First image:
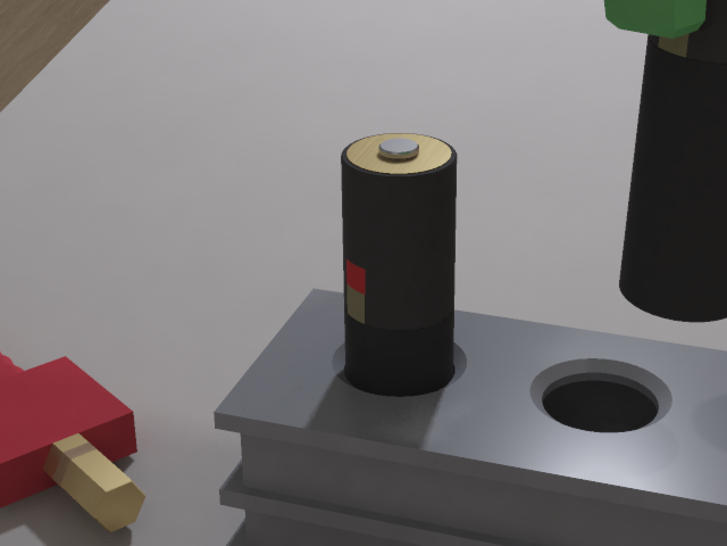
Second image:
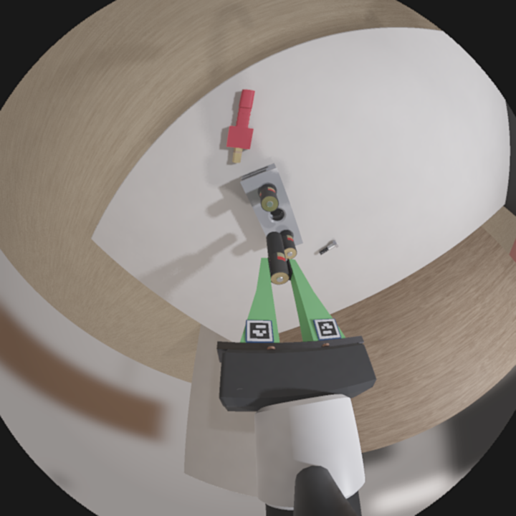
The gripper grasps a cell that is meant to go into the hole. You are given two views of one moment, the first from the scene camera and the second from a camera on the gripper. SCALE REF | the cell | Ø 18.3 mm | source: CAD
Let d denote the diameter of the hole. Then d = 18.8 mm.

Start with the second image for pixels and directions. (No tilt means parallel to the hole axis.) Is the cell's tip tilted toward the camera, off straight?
Yes.
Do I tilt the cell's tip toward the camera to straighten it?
No.
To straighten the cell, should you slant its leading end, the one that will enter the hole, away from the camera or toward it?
away
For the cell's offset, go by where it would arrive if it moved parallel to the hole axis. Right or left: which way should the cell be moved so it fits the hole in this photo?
right
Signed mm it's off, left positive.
9.4 mm
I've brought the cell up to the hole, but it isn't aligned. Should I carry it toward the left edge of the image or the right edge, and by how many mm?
The right edge, 9.4 mm
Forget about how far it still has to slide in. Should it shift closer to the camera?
Yes
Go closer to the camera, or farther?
Closer.
